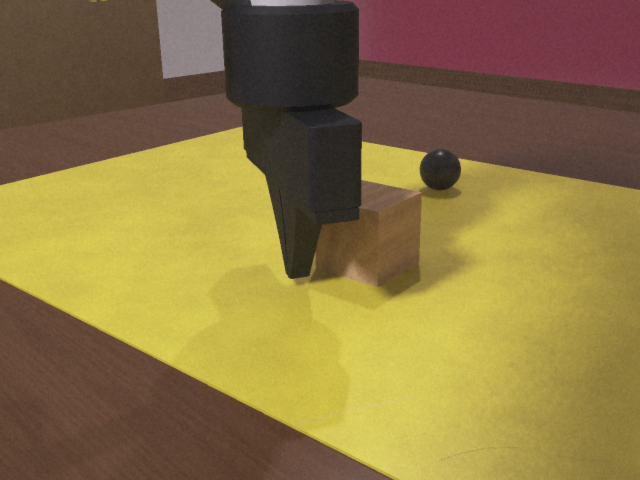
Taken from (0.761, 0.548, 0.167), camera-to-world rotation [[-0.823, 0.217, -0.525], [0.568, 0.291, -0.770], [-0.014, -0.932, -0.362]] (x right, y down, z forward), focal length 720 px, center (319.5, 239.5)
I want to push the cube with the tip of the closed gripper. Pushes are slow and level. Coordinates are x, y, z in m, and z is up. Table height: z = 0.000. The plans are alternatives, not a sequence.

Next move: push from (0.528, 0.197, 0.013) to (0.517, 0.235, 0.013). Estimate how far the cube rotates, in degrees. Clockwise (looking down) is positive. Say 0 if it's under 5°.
12

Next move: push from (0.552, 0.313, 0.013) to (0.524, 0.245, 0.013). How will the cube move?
It slides, and turns clockwise by about 15° (seen from above).

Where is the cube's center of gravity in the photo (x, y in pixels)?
(368, 230)

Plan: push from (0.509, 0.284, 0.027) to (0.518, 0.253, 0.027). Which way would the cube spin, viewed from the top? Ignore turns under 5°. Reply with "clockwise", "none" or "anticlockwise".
none

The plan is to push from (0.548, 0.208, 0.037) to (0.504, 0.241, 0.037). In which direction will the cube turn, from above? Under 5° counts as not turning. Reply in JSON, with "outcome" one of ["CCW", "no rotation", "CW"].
{"outcome": "CW"}

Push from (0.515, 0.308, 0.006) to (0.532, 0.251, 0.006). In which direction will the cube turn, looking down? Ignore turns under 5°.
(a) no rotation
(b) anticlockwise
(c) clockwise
c

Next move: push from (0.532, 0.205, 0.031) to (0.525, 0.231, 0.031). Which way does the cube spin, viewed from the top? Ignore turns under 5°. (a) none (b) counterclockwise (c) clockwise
a
